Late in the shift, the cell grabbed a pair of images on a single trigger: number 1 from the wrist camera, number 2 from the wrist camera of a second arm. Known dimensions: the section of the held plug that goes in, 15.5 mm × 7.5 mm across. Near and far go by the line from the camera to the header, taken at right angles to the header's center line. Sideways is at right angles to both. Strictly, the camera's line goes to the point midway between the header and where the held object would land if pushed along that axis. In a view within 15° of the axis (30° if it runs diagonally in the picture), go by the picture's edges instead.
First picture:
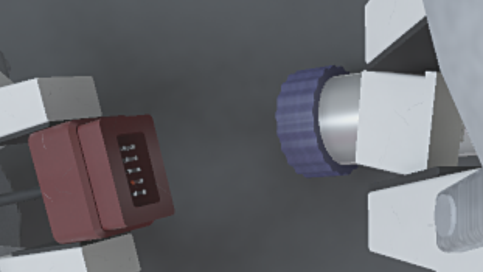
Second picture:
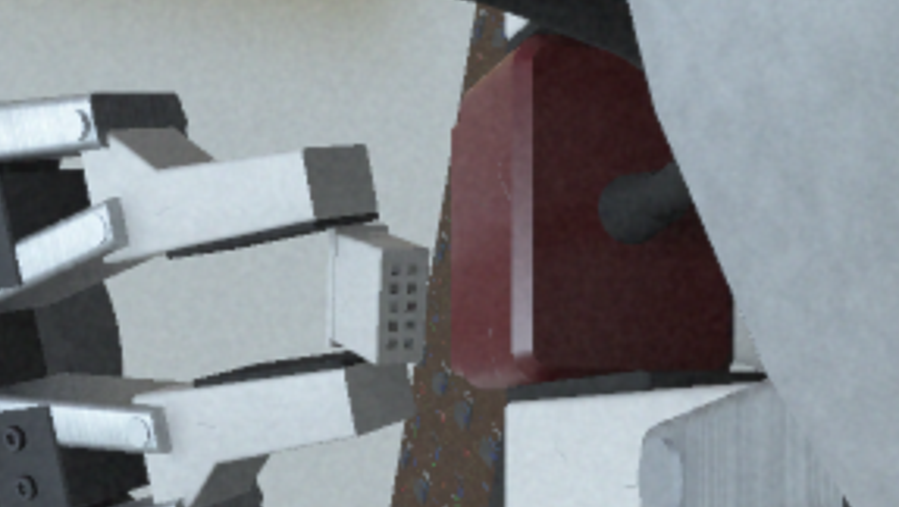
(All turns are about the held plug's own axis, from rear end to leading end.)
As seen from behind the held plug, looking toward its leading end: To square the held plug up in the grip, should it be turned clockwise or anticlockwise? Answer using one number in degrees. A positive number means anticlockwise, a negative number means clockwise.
-8
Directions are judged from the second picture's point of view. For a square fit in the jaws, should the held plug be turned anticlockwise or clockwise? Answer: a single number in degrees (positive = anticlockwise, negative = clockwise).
8
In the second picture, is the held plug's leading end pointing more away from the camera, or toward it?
Toward
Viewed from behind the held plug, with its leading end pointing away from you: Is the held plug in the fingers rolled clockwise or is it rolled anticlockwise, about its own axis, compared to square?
Anticlockwise
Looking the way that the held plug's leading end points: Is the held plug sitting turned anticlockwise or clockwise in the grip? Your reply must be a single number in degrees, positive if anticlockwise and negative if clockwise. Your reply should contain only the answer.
8
